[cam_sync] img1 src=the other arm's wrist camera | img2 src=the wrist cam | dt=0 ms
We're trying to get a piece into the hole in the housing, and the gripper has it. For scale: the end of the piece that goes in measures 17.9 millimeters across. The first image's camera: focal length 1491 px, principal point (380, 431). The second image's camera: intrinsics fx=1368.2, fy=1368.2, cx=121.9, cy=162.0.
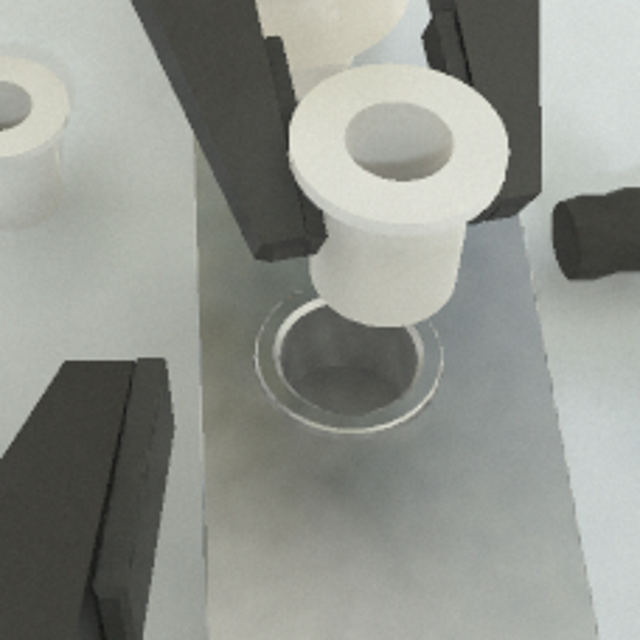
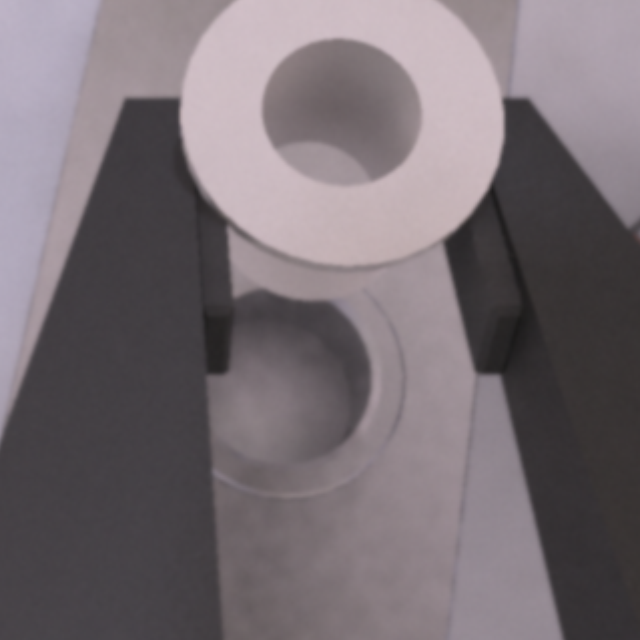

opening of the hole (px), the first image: (349, 353)
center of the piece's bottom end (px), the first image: (383, 268)
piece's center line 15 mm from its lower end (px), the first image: (393, 184)
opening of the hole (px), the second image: (283, 371)
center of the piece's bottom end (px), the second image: (310, 204)
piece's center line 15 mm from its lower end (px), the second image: (330, 144)
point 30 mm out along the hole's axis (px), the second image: (318, 303)
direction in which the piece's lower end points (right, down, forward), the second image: [0.02, 0.35, 0.94]
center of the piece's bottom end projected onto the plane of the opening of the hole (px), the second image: (277, 288)
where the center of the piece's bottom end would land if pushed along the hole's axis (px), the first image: (369, 405)

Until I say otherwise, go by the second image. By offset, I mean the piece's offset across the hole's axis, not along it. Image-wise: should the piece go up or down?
Down

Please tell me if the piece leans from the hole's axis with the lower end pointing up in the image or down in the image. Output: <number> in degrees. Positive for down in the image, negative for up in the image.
+0.1

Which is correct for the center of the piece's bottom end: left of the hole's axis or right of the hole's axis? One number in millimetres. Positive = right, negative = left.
-0.3
